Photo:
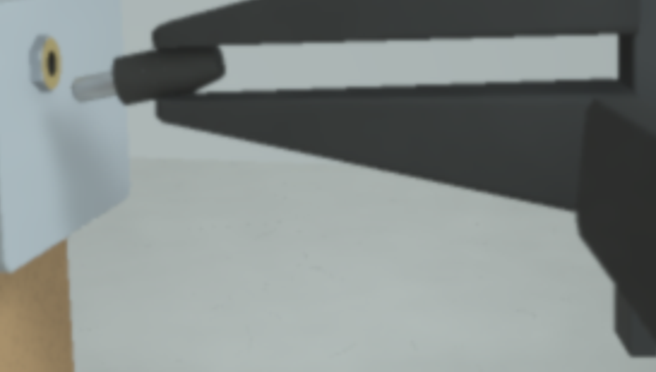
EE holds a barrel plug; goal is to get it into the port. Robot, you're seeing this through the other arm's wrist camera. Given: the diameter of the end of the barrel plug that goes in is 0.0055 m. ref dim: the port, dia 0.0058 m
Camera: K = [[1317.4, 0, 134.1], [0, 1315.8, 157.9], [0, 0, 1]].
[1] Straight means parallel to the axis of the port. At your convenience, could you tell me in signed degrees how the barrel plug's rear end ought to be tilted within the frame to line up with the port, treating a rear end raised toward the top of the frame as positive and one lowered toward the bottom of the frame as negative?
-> -10°
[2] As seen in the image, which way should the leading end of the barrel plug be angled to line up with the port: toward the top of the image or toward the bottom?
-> top
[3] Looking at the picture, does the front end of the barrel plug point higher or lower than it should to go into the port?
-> lower
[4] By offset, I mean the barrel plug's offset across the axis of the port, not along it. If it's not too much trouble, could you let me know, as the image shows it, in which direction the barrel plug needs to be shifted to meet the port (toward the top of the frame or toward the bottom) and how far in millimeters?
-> Toward the top of the frame, 6 mm
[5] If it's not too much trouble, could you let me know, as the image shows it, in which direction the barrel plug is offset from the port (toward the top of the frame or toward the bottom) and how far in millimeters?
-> Toward the bottom of the frame, 6 mm
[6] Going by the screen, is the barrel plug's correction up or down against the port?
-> The correction is up on the screen.
